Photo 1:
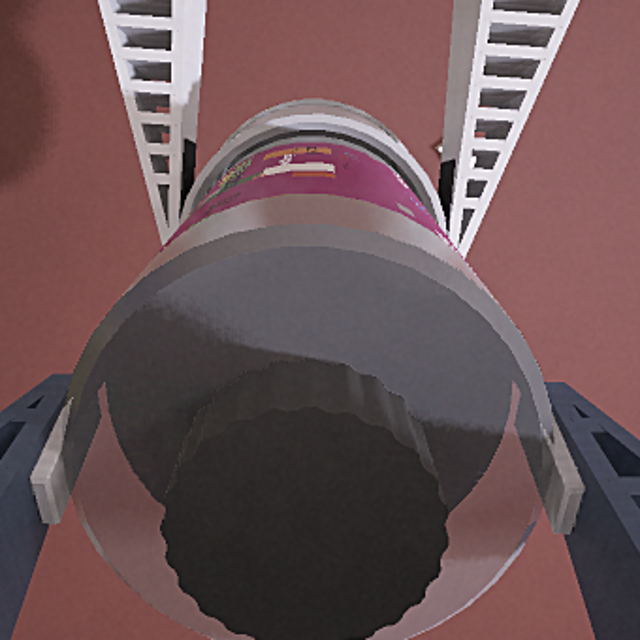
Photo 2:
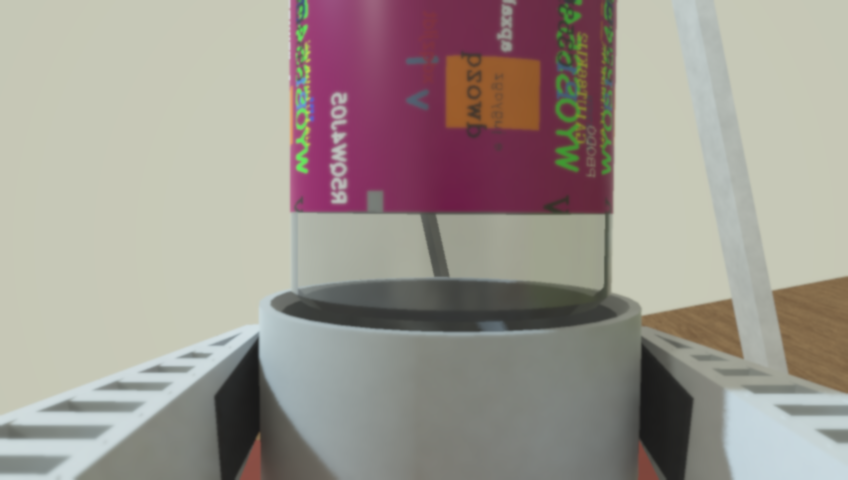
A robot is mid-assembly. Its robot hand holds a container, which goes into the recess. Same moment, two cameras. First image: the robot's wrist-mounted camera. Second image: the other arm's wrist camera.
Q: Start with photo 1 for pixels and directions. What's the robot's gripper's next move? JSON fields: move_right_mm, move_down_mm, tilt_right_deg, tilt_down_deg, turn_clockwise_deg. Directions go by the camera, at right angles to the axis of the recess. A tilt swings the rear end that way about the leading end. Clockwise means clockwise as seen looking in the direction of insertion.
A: {"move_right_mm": 0.2, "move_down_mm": 0.4, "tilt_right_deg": 0, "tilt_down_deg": 0, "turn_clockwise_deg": 0}
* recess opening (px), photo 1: (312, 254)
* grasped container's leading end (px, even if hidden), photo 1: (311, 253)
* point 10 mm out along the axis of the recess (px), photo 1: (311, 264)
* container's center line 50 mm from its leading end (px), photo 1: (309, 316)
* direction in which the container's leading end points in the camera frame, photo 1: [0.02, -0.33, 0.94]
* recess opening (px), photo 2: (447, 297)
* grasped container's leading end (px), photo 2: (448, 295)
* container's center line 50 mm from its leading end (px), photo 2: (450, 36)
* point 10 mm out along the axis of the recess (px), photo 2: (447, 246)
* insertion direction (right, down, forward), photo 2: [0.00, 1.00, 0.04]
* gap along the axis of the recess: 0.3 mm
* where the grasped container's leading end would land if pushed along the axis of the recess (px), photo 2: (448, 297)
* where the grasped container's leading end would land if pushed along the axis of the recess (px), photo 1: (311, 252)
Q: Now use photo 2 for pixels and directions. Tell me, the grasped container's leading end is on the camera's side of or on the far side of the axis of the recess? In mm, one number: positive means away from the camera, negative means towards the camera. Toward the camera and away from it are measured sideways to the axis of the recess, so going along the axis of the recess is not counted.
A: -0.4
